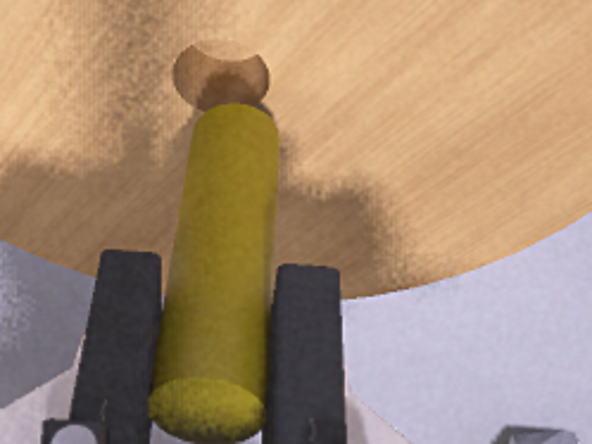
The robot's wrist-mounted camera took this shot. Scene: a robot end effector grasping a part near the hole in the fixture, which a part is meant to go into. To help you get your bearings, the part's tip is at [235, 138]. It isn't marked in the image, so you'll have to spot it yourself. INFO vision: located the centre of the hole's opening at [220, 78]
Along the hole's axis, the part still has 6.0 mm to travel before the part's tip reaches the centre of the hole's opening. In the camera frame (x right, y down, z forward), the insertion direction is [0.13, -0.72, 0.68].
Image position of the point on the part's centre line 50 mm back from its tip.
[206, 408]
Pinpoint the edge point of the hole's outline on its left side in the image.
[172, 72]
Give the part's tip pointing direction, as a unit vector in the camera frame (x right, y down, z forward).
[0.12, -0.67, 0.73]
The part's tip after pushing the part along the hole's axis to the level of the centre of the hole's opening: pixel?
[238, 113]
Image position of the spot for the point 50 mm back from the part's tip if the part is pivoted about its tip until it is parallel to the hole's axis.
[200, 423]
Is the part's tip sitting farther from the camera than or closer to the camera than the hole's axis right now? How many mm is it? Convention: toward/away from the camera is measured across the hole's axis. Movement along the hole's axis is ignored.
farther, 7.0 mm
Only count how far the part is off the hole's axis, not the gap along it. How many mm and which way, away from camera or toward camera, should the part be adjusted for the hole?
7.0 mm toward the camera.
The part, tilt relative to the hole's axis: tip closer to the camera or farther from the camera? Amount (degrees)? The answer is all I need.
farther, 4°
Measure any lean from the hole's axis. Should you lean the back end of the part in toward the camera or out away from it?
away
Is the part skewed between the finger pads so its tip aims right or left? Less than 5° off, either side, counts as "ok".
ok
